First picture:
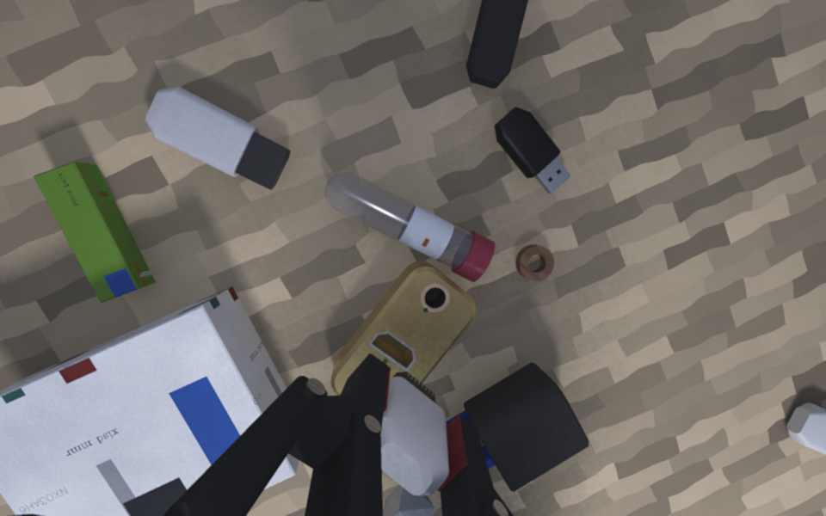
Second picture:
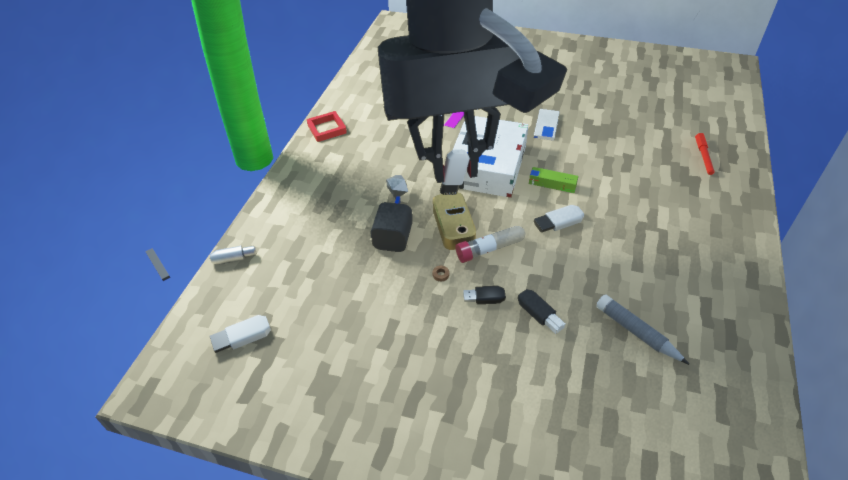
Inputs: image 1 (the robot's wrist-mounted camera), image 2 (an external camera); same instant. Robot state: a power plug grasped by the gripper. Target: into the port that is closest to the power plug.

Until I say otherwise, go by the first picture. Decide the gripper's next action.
Tilt the power plug's rear end 8 degrees right and 9 degrees away from the camera, pivoting on its leading end. Move the power plug 4.2 mm left and 6.5 mm towards the camera. Then guide it straight in.
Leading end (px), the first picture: (414, 389)
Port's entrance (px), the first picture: (394, 349)
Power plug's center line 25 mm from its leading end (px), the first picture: (410, 417)
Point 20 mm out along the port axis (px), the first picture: (398, 367)
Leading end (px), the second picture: (448, 193)
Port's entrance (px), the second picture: (455, 211)
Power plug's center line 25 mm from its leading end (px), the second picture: (453, 174)
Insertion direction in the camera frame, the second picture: [0.03, 0.68, 0.74]
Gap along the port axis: 28.0 mm
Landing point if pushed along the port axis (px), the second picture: (448, 211)
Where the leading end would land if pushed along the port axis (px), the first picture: (407, 360)
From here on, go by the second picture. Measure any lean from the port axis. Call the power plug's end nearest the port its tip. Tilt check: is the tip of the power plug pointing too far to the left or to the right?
left
